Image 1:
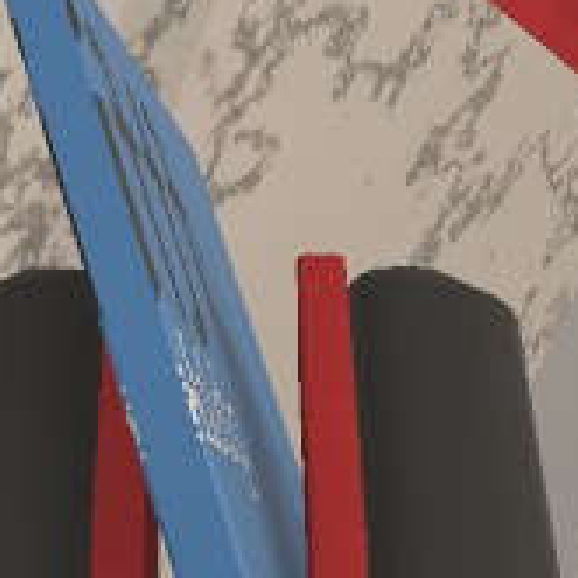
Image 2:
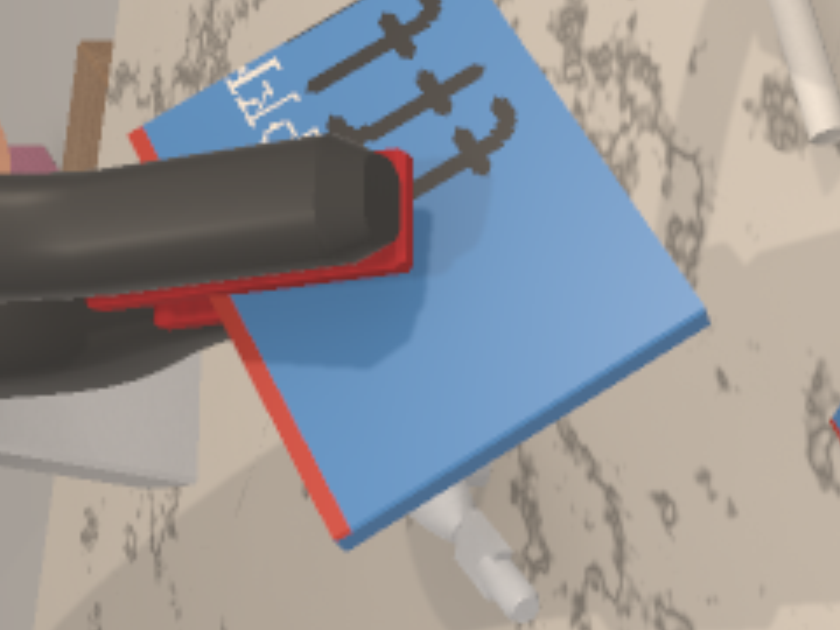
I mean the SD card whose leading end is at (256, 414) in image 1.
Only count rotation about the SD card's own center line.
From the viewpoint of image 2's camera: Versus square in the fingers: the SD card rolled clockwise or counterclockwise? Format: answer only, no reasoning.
clockwise
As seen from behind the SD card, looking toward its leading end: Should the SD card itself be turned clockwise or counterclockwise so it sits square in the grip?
clockwise
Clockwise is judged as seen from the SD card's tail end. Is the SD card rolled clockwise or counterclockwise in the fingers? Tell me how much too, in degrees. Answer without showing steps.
17 degrees counterclockwise
